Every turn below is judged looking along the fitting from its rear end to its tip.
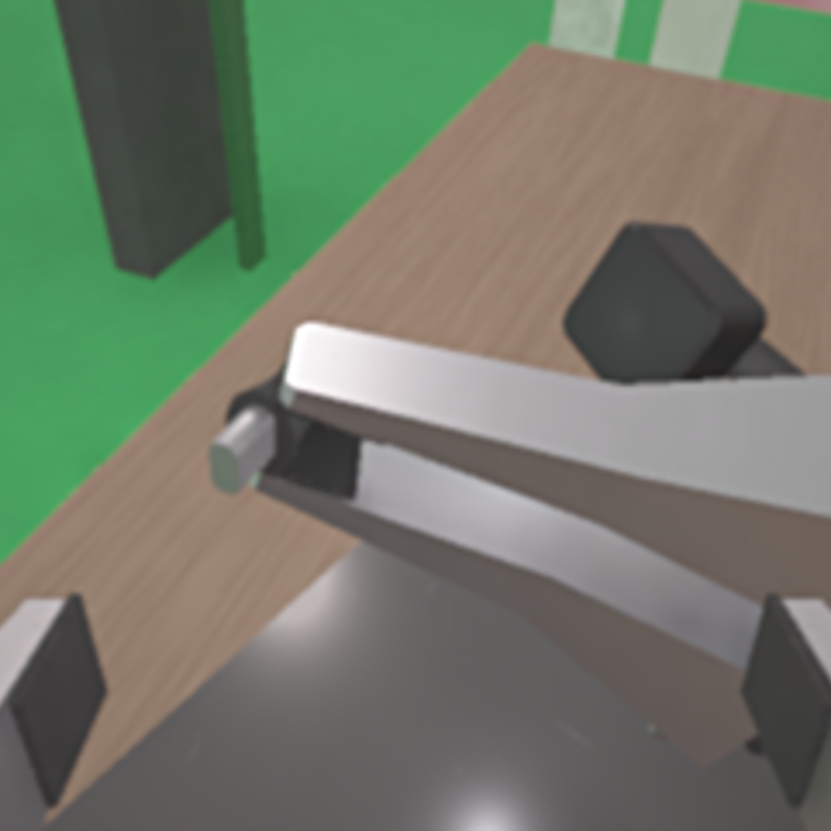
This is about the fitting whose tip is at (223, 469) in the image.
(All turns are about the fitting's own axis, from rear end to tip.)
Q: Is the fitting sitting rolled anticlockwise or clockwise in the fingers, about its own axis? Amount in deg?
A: clockwise, 20°
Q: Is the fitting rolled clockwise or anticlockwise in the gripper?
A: clockwise
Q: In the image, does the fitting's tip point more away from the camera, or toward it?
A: toward
